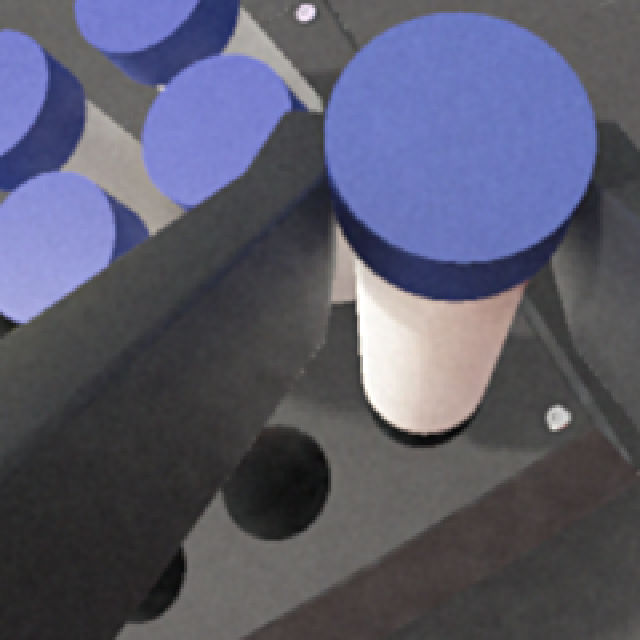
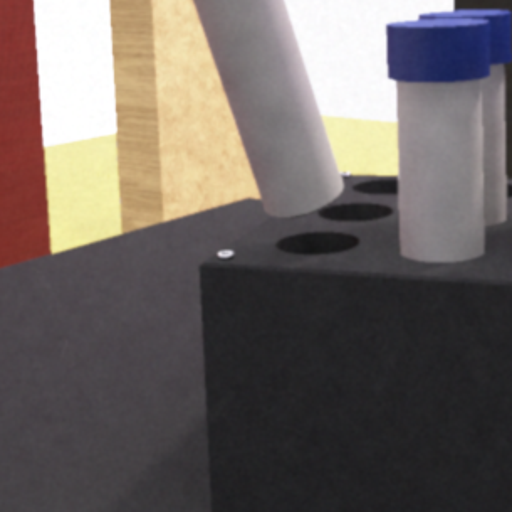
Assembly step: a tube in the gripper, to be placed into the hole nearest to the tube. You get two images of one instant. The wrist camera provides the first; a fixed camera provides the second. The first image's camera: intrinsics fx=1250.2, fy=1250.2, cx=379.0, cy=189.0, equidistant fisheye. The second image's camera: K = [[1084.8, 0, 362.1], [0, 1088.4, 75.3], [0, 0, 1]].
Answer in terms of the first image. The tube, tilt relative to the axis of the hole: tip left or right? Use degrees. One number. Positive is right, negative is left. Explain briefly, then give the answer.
Tip at x=425, y=372
50 mm back along its center line: x=436, y=300
If it were straight, that would be at x=330, y=299
The difference has a component of 100.5 px right
At about 6.31 px/mm, that's 100.5 / 6.31 = 15.9 mm
Its tail end leans asin(15.9 / 50) = 19° that way, so its tip points left
Final answer: -19
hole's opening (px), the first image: x=424, y=388
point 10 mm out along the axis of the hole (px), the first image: x=409, y=377
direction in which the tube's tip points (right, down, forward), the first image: [0.00, 0.36, 0.93]
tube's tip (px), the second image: x=305, y=199
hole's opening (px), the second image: x=318, y=242
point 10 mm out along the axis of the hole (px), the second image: x=316, y=208
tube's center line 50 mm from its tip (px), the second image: x=251, y=36
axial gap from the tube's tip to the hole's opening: 13.5 mm
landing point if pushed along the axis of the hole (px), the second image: x=306, y=245
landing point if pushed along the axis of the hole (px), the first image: x=444, y=388
